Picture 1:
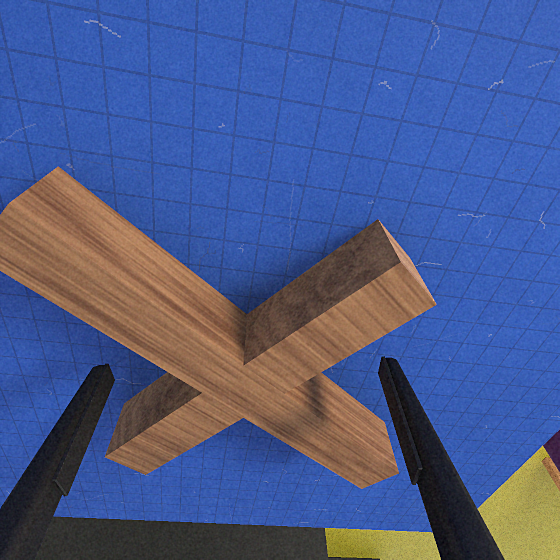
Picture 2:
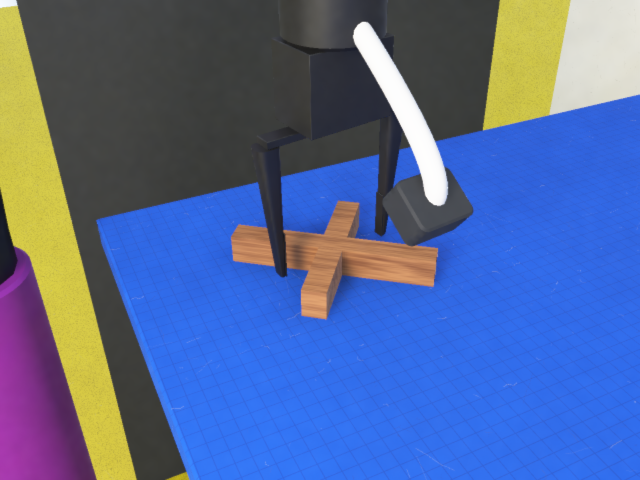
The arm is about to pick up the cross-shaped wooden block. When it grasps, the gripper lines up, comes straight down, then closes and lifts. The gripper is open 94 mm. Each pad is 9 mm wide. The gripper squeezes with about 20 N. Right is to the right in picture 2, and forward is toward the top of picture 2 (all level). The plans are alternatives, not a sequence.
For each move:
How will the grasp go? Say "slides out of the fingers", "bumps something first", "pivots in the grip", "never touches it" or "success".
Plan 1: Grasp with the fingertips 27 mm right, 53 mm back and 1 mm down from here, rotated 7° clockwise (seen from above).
bumps something first
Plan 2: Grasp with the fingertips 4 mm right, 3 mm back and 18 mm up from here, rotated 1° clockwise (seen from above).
never touches it
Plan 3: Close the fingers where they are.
success
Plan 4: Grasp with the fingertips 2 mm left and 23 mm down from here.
bumps something first
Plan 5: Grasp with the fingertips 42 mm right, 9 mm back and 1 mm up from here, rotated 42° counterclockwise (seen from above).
success
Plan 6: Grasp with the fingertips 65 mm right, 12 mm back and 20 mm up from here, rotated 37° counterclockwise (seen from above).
never touches it
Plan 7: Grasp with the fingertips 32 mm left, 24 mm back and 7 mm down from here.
bumps something first
